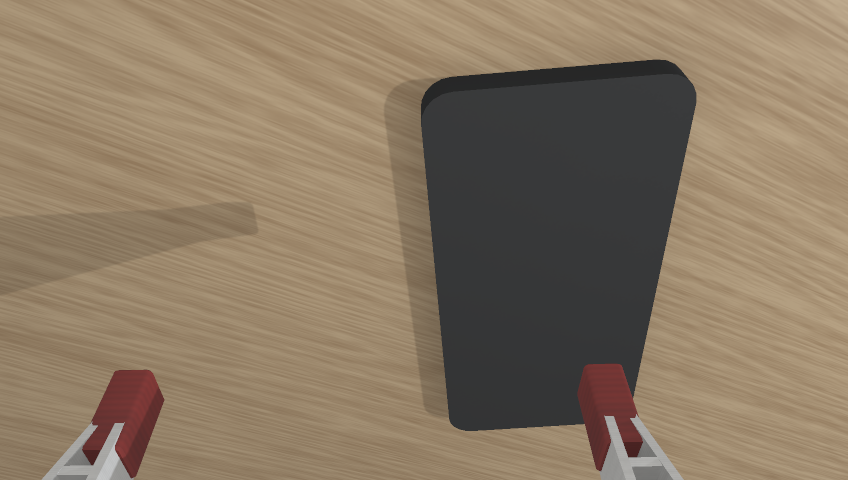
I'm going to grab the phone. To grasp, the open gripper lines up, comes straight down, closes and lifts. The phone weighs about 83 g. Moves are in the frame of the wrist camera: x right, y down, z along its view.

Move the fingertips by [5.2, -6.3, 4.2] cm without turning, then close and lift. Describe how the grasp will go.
It's held firmly, and lifts cleanly.

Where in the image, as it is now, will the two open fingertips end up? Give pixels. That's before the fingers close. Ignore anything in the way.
[410, 124] and [727, 121]

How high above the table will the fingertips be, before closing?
0.5 cm

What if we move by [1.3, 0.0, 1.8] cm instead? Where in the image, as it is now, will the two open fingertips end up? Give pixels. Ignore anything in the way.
[246, 367] and [615, 362]

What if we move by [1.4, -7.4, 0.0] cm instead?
[224, 34] and [644, 32]

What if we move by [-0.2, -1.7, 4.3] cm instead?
[215, 287] and [532, 283]
